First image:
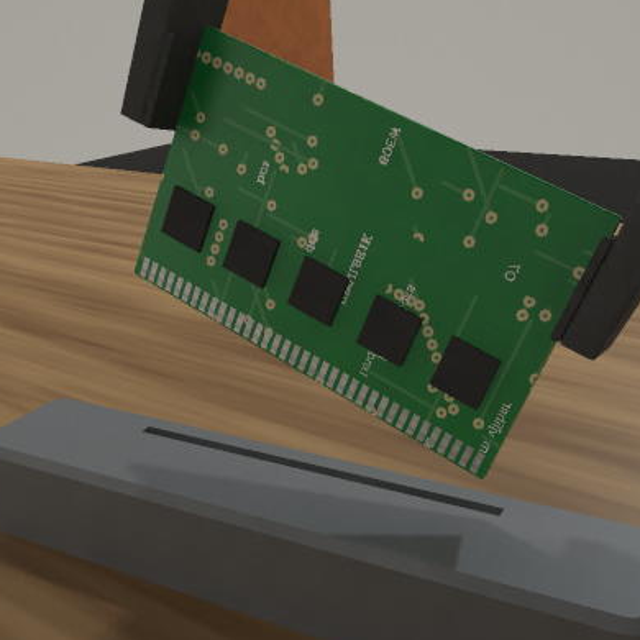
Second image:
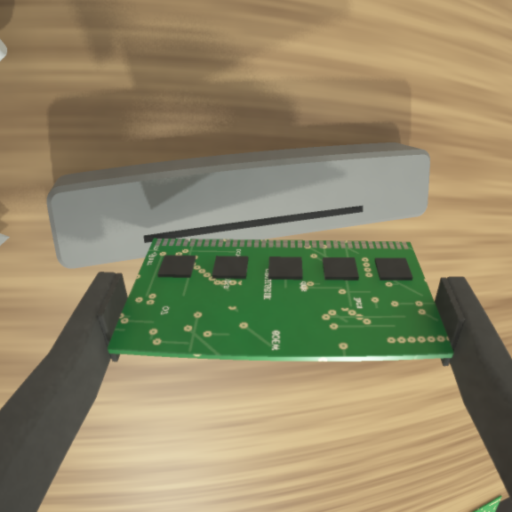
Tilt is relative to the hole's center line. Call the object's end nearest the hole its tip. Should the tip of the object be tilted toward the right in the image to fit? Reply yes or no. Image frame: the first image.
yes
